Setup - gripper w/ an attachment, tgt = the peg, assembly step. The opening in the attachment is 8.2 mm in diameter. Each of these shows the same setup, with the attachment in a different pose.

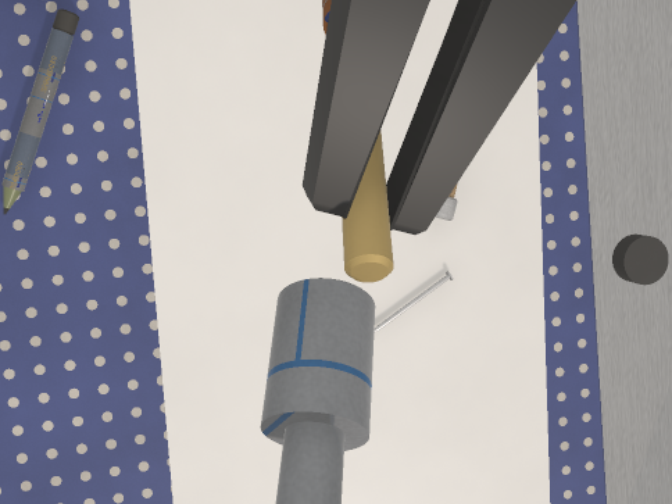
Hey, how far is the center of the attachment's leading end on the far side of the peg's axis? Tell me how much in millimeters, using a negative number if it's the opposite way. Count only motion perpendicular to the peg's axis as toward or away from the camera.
+7

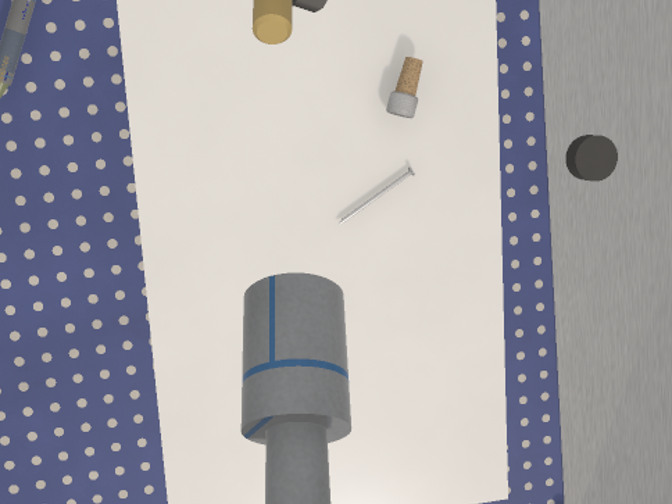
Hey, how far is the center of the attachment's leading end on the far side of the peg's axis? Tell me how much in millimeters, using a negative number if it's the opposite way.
+5

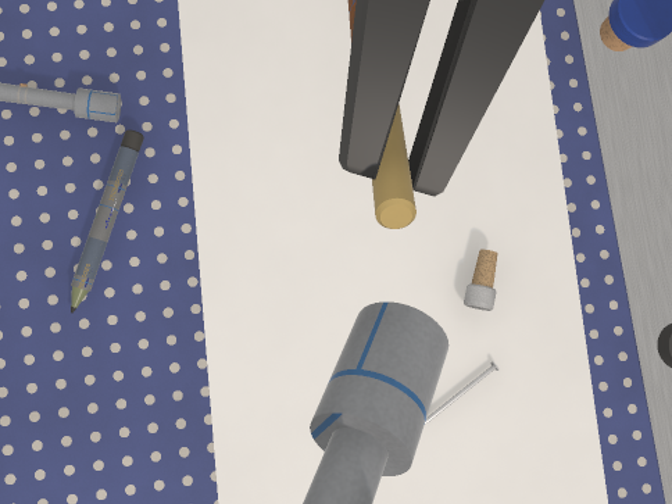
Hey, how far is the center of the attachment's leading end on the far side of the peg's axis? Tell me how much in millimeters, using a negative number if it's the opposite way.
+4

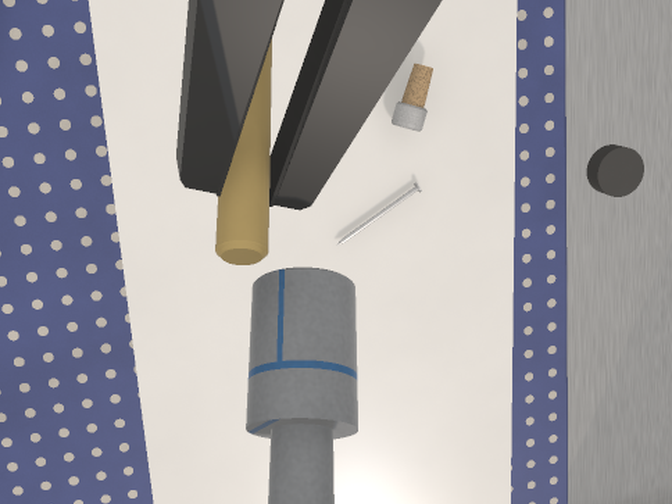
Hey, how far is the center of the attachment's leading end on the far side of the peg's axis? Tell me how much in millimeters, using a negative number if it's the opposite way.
+9

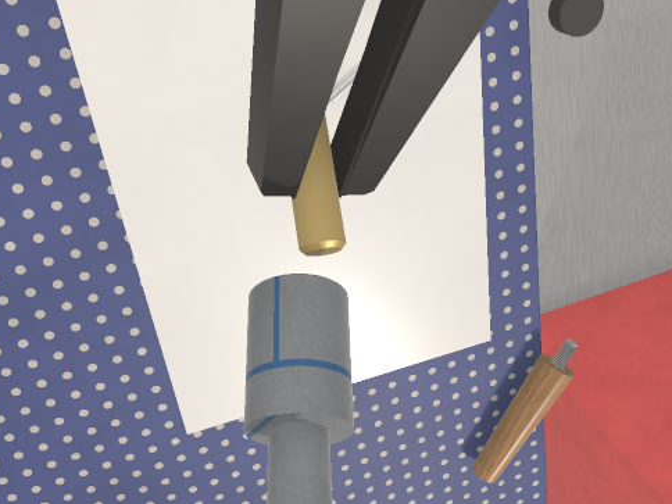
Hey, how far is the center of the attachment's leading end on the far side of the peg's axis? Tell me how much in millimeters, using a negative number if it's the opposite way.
+1

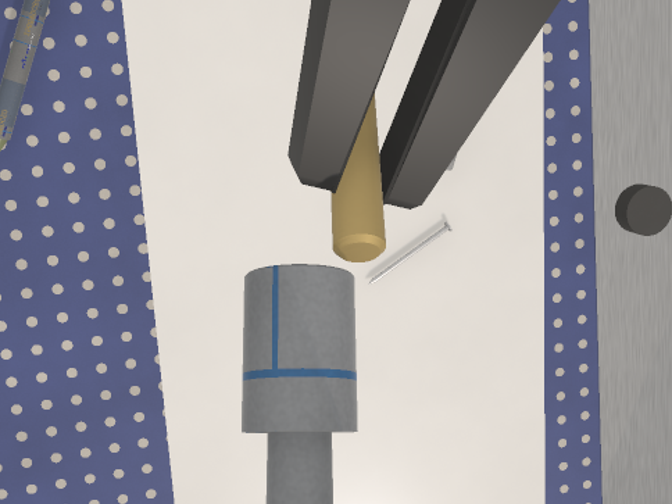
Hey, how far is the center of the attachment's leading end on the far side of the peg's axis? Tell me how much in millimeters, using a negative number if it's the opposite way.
+3
